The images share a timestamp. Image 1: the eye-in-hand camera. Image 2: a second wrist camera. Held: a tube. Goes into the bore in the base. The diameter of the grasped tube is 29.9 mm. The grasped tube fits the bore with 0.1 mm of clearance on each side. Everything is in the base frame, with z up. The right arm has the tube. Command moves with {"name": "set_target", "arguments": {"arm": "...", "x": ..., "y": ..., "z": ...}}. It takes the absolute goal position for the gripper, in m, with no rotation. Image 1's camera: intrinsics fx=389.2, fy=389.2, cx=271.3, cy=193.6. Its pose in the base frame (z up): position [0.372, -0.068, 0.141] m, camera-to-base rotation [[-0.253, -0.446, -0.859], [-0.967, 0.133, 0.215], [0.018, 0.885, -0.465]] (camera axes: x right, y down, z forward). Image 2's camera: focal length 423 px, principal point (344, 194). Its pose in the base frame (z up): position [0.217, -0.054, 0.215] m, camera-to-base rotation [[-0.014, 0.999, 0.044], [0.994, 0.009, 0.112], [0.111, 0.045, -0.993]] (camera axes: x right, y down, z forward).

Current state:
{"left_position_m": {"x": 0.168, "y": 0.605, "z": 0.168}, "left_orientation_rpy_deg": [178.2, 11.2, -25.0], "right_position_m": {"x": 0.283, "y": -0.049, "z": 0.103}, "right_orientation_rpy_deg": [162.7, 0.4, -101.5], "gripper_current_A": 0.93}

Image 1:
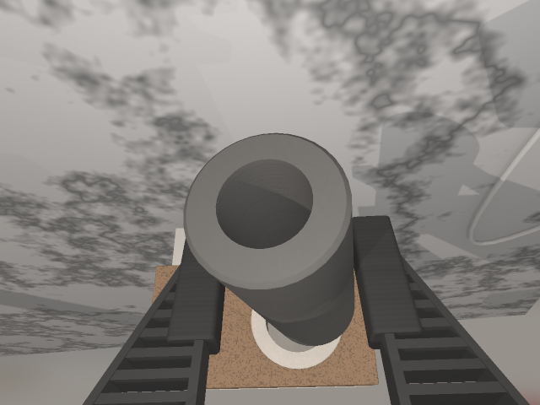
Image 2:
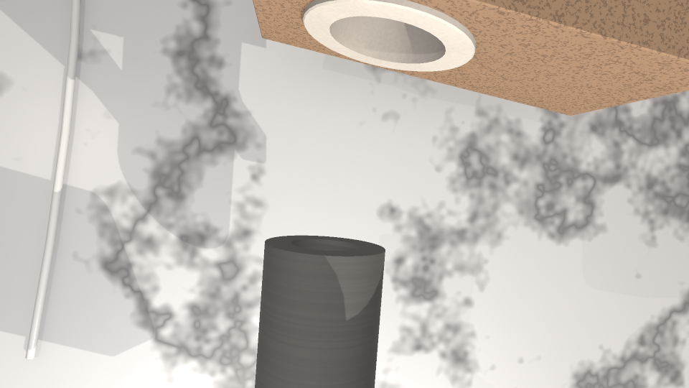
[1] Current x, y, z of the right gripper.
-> {"x": 0.283, "y": -0.049, "z": 0.103}
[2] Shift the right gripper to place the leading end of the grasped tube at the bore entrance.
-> {"name": "set_target", "arguments": {"arm": "right", "x": 0.232, "y": -0.034, "z": 0.099}}
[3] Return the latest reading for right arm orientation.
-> [162.7, 0.4, -101.5]
